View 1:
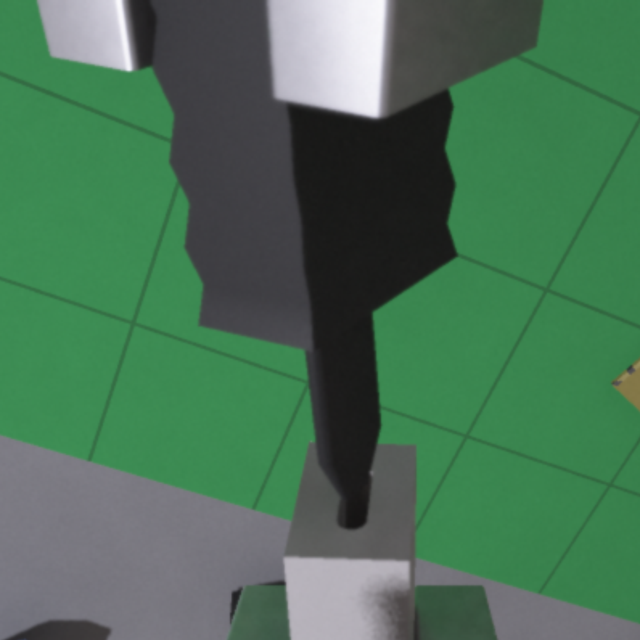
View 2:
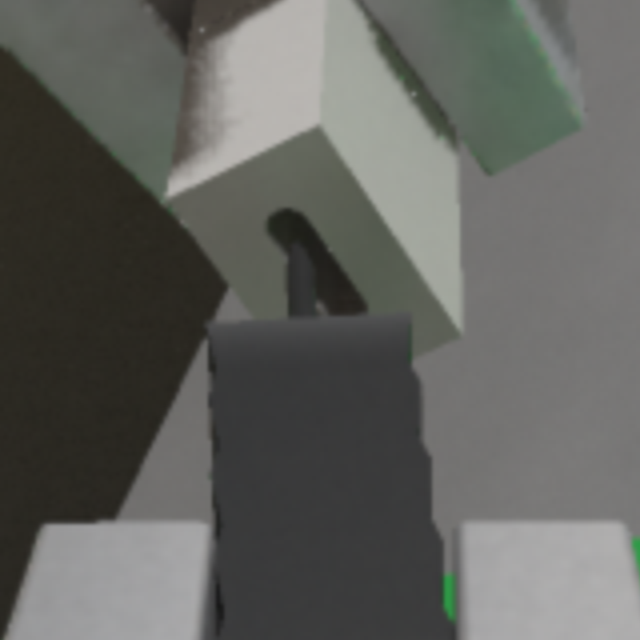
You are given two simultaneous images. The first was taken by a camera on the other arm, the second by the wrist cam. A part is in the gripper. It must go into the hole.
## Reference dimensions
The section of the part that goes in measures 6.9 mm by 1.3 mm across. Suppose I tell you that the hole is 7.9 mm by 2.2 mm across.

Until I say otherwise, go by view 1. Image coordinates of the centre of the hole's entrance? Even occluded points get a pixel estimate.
[355, 496]

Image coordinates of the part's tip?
[355, 491]

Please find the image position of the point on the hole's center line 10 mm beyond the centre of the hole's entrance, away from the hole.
[351, 380]

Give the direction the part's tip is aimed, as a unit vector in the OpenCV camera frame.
[0.06, 0.84, 0.54]

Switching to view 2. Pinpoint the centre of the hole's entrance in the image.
[317, 269]

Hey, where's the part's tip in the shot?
[297, 267]

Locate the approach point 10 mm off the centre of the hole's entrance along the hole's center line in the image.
[310, 389]

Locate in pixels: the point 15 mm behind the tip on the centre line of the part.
[313, 463]

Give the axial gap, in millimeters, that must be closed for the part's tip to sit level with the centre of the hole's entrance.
1.7 mm

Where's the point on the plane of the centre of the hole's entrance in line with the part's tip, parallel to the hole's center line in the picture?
[298, 248]

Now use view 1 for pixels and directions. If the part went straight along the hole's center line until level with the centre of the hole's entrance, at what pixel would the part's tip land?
[355, 509]

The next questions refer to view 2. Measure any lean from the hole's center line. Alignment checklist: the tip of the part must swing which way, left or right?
right

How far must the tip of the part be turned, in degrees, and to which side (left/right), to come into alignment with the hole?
5 degrees, right

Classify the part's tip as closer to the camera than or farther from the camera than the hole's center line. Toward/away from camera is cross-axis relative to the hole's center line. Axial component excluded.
Closer

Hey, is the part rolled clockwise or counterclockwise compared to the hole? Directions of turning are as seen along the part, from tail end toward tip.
Clockwise

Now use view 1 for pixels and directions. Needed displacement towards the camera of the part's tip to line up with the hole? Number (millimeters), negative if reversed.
-1.5

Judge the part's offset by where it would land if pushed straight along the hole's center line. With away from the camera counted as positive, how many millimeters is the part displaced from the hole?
-1.5 mm
